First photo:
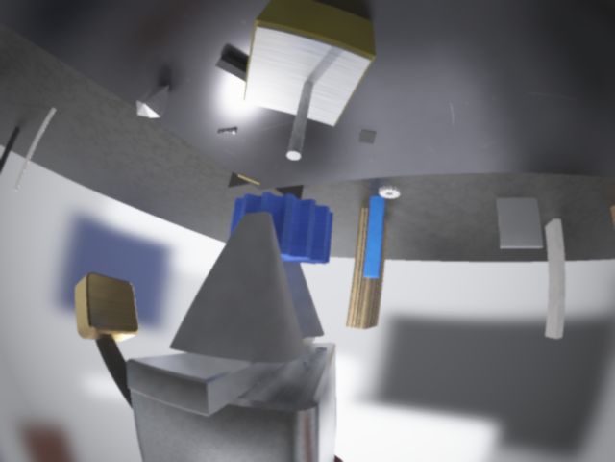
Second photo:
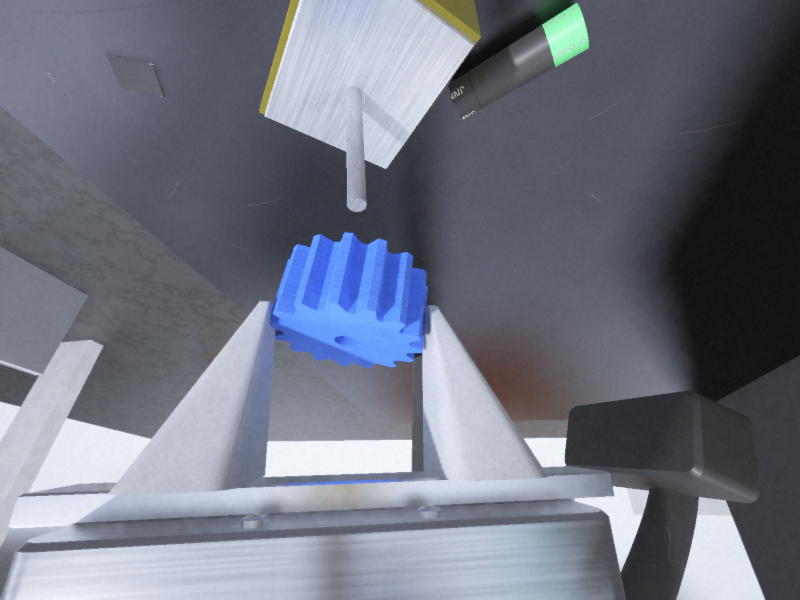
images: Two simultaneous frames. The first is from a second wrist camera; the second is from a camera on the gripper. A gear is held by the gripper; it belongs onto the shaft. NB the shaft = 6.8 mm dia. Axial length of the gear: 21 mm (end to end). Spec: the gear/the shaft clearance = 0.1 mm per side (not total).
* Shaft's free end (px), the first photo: (293, 155)
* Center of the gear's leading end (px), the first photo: (283, 209)
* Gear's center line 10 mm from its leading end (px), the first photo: (280, 232)
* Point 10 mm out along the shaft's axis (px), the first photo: (290, 171)
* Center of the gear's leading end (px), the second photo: (358, 279)
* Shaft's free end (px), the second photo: (356, 205)
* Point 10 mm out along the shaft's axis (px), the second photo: (357, 227)
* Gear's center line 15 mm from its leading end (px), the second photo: (350, 321)
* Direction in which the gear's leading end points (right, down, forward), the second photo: [0.10, -0.86, 0.50]
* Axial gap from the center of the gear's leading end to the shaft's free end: 31 mm
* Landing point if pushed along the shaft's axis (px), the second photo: (356, 205)
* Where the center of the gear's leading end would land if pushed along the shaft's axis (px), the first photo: (293, 155)

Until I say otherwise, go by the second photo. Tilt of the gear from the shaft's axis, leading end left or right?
Right

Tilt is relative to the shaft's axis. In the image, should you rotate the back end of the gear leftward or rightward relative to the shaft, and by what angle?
Rightward, 11°

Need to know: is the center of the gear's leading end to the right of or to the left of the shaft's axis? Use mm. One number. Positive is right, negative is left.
0
